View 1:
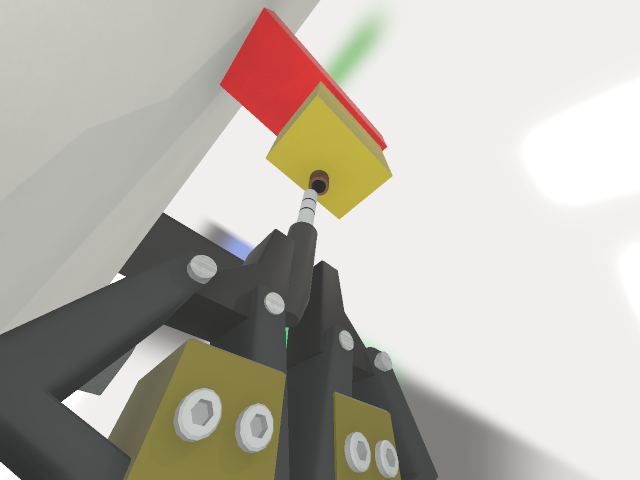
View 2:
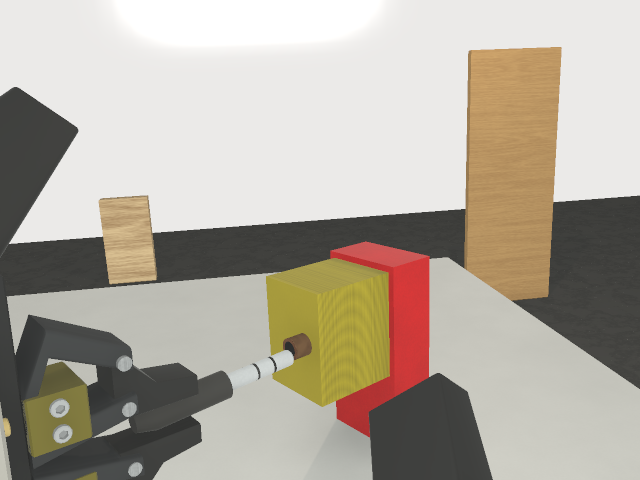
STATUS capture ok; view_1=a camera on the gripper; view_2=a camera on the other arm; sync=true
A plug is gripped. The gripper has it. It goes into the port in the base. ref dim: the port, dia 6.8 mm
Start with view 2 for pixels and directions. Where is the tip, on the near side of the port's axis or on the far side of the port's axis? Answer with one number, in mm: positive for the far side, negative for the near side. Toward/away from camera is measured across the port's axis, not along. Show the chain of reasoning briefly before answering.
View 2: tip at [290, 356], port at [289, 349]
View 1: tip at [310, 194], port at [318, 186]
Let g be the gap along the axis, d the offset away from view 2's camera, and s the offset downward in view 2
s ≈ 2.7 mm
In view 2 it looks 0.7 mm out along the axis: 0.85 g + 0.53 d = 0.7
In view 1 it looks 3.9 mm out along the axis: 0.46 g - 0.88 d - 0.14 s = 3.9
Solving: g = 2.9 mm, d = -3.3 mm
Final answer: -3.3

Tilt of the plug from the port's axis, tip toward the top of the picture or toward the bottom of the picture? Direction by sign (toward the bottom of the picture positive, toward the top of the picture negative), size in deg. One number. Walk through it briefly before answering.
Tip at [290, 356]
50 mm back along its center line: [175, 405]
If it were straight, that would be at [174, 400]
The difference has a component of 4.7 px toward the bottom of the picture
At about 2.95 px/mm, that's 4.7 / 2.95 = 1.6 mm
Its back end leans asin(1.6 / 50) = 2° that way, so its tip points toward the top of the picture
Final answer: -2

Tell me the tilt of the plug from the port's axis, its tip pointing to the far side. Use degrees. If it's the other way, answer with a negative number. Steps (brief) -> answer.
Tip at [290, 356]
50 mm back along its center line: [175, 405]
If it were straight, that would be at [174, 400]
The difference has a component of 0.9 px to the far side
At about 1.09 px/mm, that's 0.9 / 1.09 = 0.8 mm
Its back end leans asin(0.8 / 50) = 1° that way, so its tip points to the near side
Final answer: -1

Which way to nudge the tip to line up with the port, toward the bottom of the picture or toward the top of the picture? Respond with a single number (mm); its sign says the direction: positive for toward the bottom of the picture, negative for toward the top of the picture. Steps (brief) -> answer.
Tip at [290, 356], port at [289, 349]
Gap along the axis ≈ 2.9 mm
Pushed straight in, it lands at [296, 354]
Its miss has a component of 6.9 px toward the bottom of the picture
Scale that way ≈ 2.53 px/mm
Offset = 6.9 / 2.53 = 2.7 mm
Final answer: -2.7
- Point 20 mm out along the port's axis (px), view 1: [316, 210]
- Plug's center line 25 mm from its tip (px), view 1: [304, 225]
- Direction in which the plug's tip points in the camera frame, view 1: [0.07, -0.61, 0.79]
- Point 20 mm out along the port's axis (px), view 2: [248, 365]
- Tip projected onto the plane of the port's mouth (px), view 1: [311, 191]
